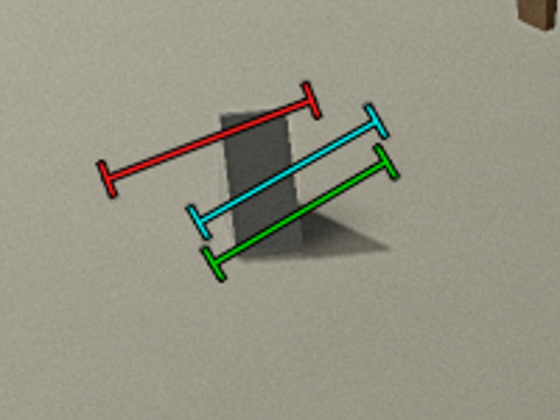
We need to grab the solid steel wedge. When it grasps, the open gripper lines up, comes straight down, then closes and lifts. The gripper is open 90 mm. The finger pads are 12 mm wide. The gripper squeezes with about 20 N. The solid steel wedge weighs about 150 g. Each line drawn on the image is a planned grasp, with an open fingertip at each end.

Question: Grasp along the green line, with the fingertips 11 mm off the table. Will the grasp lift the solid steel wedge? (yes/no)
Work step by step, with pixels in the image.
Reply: Open fingertips: (213, 263) and (386, 161)
Way in: clear.
The fingers overlap it by 9 mm from their tips.
They meet a corner or a slope.
That's too steep for friction to hold.
Answer: no
